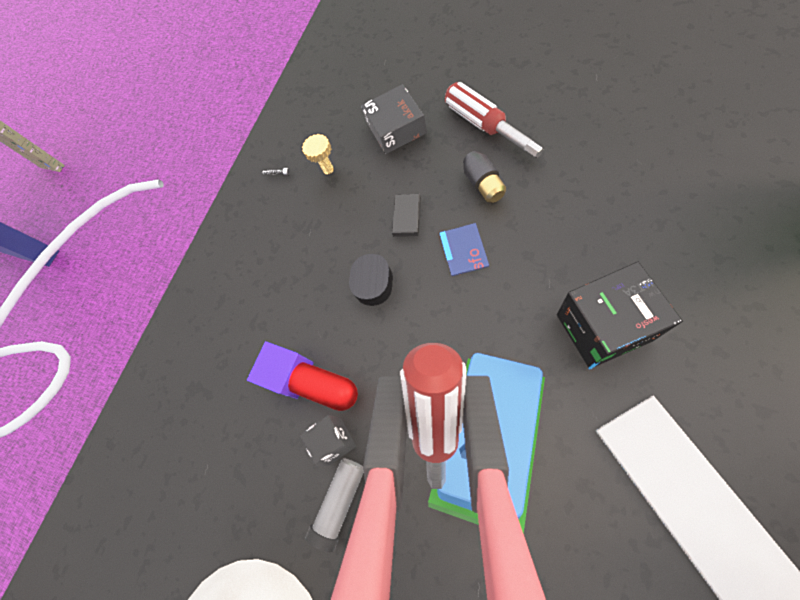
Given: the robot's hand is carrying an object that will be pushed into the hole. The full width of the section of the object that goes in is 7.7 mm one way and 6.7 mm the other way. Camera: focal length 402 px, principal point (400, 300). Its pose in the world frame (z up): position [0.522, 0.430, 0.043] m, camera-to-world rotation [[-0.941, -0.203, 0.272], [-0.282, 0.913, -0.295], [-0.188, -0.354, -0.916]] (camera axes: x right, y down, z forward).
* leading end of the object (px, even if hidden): (436, 481)
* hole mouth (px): (467, 451)
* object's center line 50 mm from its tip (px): (434, 424)
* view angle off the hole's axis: 20°
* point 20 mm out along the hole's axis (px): (470, 435)
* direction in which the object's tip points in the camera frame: [0.08, 0.69, 0.72]
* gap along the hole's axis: 13 mm
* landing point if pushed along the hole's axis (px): (437, 489)
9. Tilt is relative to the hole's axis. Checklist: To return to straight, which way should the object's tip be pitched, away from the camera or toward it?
The tip should be pitched 4° away from the camera.
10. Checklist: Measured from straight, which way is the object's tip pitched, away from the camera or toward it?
The tip is pitched 4° toward the camera.
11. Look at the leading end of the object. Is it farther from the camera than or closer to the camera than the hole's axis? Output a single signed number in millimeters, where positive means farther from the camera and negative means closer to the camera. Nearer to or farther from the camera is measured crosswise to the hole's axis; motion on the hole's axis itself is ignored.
-18
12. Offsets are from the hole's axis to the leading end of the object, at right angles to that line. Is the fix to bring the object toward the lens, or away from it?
Away from the lens, 18 mm.
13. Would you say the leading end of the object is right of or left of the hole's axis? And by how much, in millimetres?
left, 13 mm
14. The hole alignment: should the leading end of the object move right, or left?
right
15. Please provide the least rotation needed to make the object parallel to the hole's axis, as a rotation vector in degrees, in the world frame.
[-4, -1, 0]
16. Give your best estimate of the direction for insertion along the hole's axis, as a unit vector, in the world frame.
[0.00, 0.34, -0.94]
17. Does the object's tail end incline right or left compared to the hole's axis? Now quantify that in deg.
0°
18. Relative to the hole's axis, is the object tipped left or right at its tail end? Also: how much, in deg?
0°
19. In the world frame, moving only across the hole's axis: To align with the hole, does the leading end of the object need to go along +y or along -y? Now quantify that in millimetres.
-y, 19 mm
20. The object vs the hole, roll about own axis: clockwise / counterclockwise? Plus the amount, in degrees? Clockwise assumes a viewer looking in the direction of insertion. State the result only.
counterclockwise, 17°
